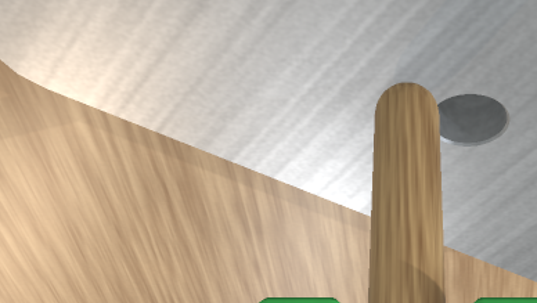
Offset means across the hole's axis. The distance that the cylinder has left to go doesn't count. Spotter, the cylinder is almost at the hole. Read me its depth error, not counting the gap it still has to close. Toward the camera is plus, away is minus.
+6.3 mm
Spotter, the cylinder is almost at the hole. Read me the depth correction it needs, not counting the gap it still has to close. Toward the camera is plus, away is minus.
-6.3 mm
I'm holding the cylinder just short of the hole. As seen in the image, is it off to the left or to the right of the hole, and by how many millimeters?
To the left, 7.5 mm
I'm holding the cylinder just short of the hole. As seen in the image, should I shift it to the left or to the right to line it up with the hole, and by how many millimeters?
To the right, 7.5 mm
